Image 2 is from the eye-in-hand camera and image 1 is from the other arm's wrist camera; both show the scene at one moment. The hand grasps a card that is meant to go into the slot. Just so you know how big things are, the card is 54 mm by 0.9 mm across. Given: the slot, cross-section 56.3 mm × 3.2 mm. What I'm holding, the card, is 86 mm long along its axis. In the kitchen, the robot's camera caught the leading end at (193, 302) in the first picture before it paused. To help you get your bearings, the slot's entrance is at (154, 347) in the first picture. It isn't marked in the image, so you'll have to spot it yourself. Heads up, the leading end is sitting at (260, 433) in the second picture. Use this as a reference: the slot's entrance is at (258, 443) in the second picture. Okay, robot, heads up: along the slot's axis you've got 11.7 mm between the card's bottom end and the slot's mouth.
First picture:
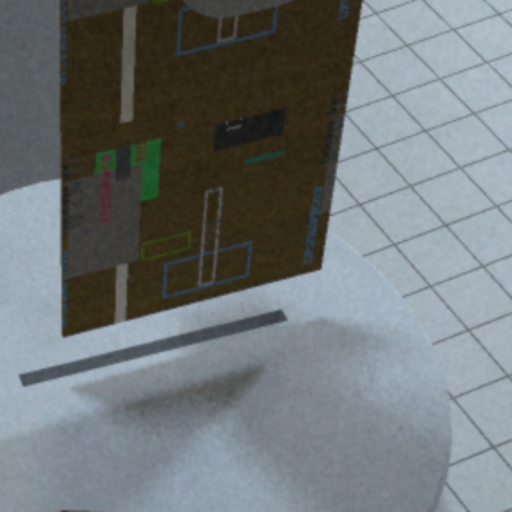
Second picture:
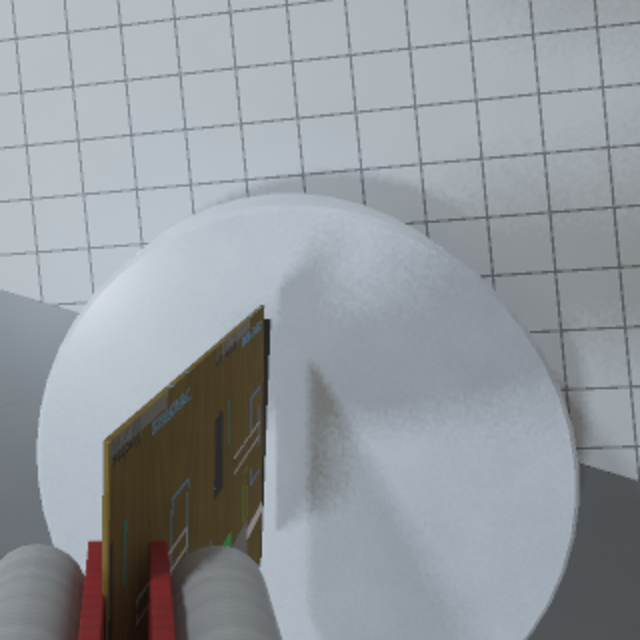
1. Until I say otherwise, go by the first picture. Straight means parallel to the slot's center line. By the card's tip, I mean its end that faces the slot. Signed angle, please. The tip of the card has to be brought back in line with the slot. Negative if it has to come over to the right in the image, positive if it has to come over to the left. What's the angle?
5°

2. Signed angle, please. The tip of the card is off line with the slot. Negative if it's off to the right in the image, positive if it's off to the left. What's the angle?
-5°
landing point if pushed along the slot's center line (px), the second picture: (262, 414)

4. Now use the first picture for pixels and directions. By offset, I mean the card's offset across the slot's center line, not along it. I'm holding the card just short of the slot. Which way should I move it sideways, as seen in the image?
Left.

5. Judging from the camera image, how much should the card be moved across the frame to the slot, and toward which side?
6 mm toward the left
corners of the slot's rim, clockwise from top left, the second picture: (256, 317), (270, 319), (261, 567), (246, 565)
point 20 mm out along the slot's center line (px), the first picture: (165, 279)
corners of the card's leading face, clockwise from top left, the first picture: (68, 334), (312, 269), (314, 272), (70, 336)

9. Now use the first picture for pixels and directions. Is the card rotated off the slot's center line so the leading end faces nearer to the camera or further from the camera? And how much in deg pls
nearer, 9°

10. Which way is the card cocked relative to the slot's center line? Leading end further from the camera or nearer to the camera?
nearer
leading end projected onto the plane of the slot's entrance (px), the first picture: (185, 341)

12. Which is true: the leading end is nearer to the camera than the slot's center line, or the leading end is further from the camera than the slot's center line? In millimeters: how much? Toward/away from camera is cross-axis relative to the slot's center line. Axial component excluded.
further, 3 mm

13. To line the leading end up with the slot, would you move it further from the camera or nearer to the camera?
nearer
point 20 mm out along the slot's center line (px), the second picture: (256, 479)
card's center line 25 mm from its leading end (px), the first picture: (201, 193)

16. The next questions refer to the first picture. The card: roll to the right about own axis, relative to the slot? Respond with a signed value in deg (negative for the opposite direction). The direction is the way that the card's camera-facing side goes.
2
